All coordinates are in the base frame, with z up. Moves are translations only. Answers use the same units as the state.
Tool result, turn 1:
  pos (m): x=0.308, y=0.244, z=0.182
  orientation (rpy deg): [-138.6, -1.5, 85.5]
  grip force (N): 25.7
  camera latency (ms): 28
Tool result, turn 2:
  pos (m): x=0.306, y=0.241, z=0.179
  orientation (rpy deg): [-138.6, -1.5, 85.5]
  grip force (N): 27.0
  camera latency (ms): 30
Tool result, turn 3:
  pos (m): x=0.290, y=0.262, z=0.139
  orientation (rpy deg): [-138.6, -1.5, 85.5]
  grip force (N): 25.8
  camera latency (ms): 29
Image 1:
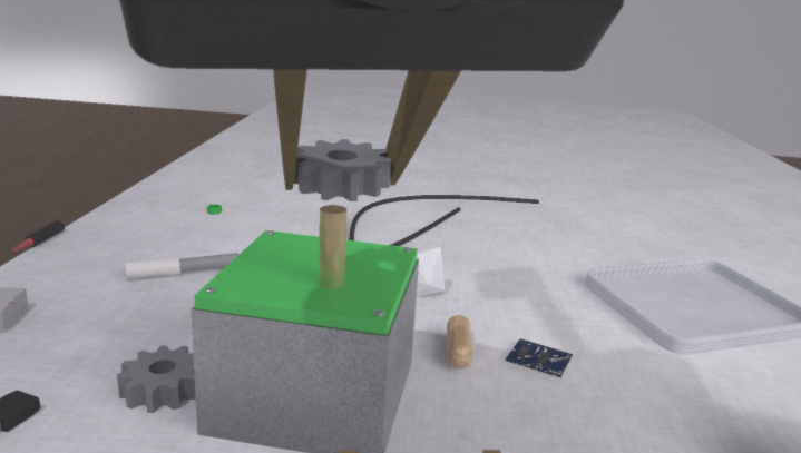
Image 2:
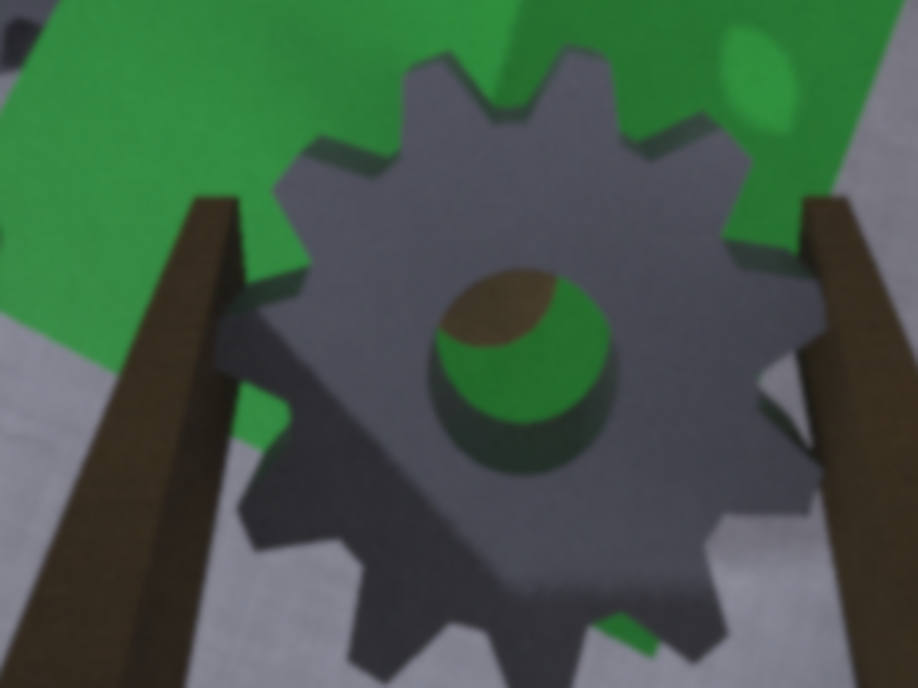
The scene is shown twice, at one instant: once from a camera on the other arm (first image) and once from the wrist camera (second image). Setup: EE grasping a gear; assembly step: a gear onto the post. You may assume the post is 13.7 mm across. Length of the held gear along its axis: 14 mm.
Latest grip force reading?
25.8 N
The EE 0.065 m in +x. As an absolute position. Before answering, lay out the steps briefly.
Now at x=0.290, y=0.262, z=0.139
Move by x=0.065, y=0.000, z=0.000
x: 0.290 + 0.065 = 0.355
y: 0.262 + 0.000 = 0.262
z: 0.139 + 0.000 = 0.139
=> x=0.355, y=0.262, z=0.139
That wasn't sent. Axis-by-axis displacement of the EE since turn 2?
x=-0.016, y=0.021, z=-0.040
